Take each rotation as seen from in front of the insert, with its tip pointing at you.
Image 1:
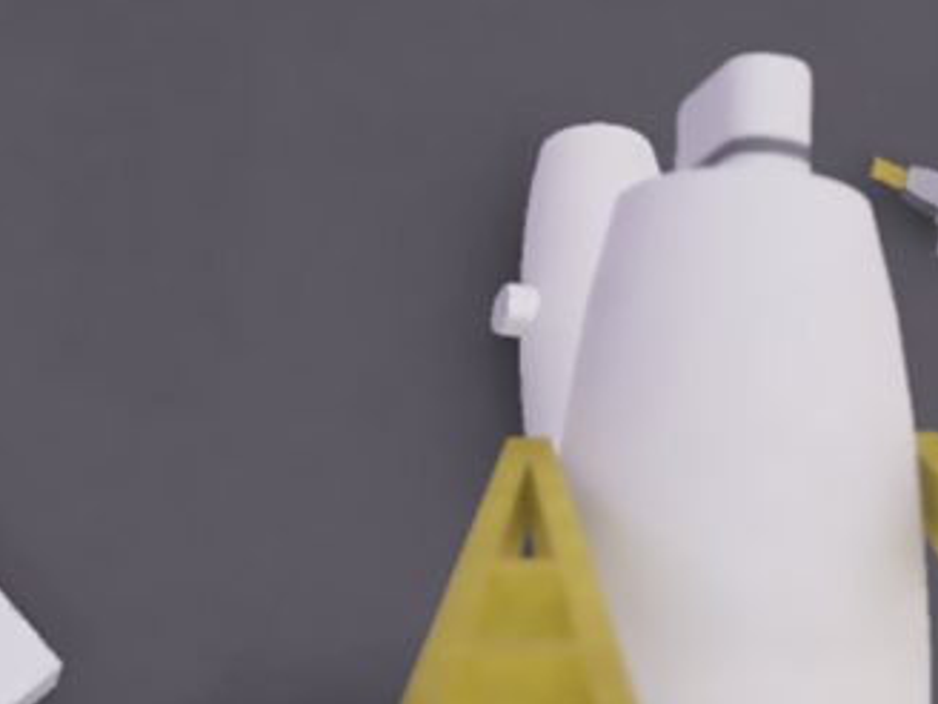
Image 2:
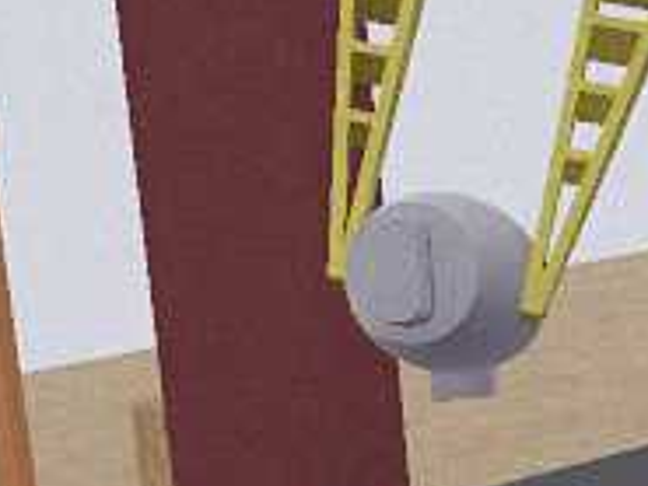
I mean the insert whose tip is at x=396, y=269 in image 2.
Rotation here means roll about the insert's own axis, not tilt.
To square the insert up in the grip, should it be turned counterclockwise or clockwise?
clockwise
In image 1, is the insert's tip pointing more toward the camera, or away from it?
away
